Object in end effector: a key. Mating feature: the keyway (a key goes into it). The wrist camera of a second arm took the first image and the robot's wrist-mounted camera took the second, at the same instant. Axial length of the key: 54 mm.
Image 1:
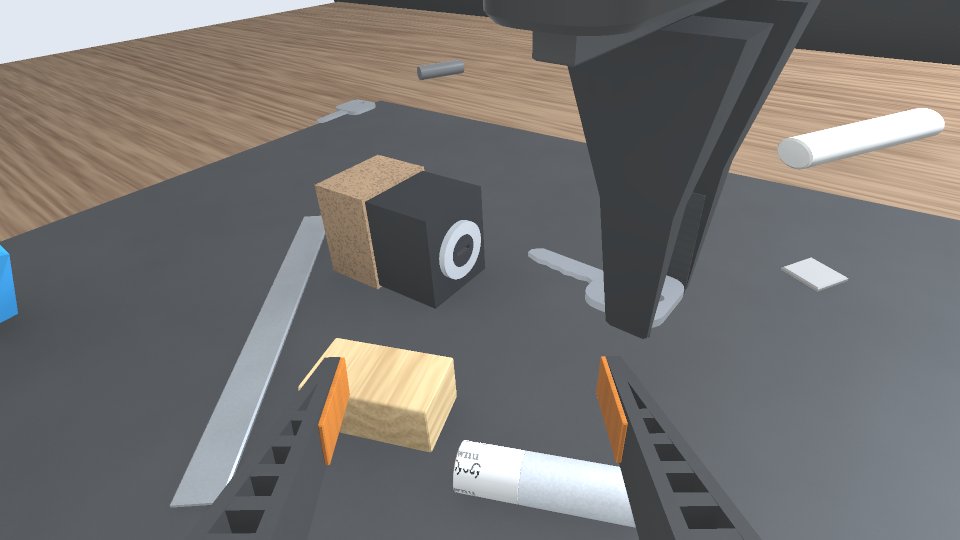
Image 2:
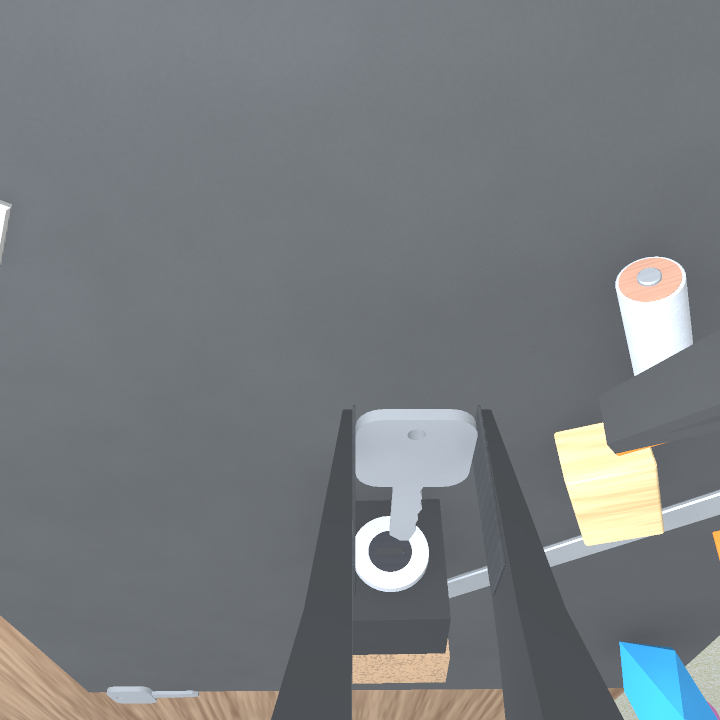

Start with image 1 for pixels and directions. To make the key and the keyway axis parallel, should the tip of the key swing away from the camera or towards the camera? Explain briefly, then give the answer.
If it were straight, the key would be seen about 64° from end-on
It's seen about 62° from end-on
Its rear end leans 64 - 62 = 2° towards the camera, so its tip points away from the camera
=> Towards

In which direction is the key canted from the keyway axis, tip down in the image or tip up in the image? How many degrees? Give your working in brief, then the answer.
Tip at (530, 252)
50 mm back along its center line: (659, 302)
If it were straight, that would be at (663, 295)
The difference has a component of 7.5 px down in the image
At about 3.13 px/mm, that's 7.5 / 3.13 = 2.4 mm
Its rear end leans asin(2.4 / 50) = 3° that way, so its tip points up in the image
=> Up, 3 deg

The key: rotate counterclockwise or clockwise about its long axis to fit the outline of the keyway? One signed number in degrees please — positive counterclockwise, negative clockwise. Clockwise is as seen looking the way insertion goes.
0

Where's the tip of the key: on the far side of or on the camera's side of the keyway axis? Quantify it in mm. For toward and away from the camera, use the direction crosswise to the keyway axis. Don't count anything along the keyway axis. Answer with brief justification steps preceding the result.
Image 1: tip at (530, 252), keyway at (463, 250)
Image 2: tip at (404, 537), keyway at (390, 550)
Let g be the gap along the axis, d the offset away from image 1's camera, and s the offset downward in image 1
s ≈ -7.4 mm
In image 1 it looks 23.3 mm out along the axis: 0.84 g + 0.54 d + 0.01 s = 23.3
In image 2 it looks 3.9 mm across the axis (right is positive): -0.8 d + 0.6 s = 3.9
Solving: g = 34.5 mm, d = -10.4 mm
=> Camera's side, 10.4 mm
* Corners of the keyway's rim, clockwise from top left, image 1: (456, 252), (469, 243), (469, 248), (457, 257)
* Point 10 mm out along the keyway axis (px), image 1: (483, 257)
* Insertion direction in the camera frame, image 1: [-0.81, -0.29, 0.51]
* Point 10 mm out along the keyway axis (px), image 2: (389, 536)
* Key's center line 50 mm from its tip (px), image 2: (416, 427)
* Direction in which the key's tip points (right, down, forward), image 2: [0.00, 0.67, 0.74]
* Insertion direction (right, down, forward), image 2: [0.05, 0.65, 0.75]
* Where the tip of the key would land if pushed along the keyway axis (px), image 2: (403, 587)
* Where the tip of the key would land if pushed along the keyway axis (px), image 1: (455, 228)
